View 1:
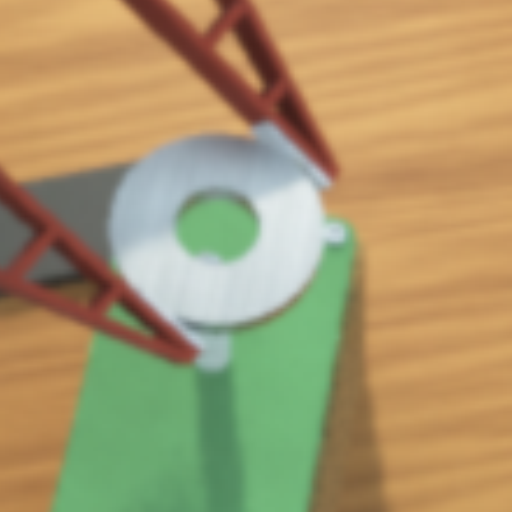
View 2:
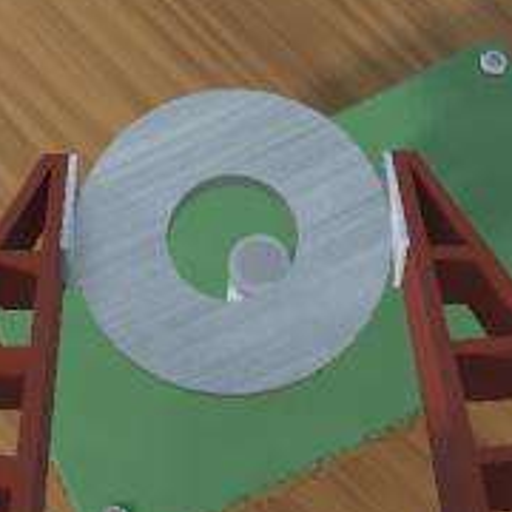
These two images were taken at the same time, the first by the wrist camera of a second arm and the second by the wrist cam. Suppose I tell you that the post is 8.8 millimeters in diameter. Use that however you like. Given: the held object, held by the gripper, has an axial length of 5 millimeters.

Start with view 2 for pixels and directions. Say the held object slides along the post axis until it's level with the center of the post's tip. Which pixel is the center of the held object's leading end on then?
(232, 260)

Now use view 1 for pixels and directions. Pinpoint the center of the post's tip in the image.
(206, 270)

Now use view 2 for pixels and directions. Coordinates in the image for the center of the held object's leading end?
(232, 246)

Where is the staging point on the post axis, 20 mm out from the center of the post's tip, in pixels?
(264, 227)

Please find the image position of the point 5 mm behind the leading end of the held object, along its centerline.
(232, 237)

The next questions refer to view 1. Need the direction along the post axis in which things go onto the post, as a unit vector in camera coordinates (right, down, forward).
[-0.07, 0.31, 0.95]

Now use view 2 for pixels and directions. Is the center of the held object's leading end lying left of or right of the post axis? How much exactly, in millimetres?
4 mm left

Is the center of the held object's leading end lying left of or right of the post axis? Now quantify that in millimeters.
4 mm left

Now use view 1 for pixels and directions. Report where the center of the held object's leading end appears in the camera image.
(218, 238)

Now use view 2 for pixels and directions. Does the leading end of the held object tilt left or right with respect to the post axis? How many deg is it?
1° right

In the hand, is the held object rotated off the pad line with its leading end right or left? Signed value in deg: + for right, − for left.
3

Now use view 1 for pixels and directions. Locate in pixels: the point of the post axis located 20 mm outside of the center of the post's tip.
(203, 225)

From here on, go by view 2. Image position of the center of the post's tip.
(259, 262)

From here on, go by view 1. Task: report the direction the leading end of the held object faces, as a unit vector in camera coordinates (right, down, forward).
[-0.08, 0.32, 0.94]

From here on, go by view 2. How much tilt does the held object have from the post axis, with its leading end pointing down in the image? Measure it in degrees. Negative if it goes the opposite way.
0

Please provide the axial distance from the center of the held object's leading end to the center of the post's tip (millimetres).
9

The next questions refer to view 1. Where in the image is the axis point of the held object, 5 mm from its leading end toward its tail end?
(217, 226)

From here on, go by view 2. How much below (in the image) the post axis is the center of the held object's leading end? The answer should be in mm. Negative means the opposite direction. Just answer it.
0

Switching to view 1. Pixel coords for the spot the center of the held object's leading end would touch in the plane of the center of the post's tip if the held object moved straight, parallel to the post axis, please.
(218, 257)

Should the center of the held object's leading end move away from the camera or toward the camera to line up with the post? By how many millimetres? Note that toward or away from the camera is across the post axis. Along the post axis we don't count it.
3 mm toward

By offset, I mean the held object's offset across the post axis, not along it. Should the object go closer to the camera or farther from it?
Closer
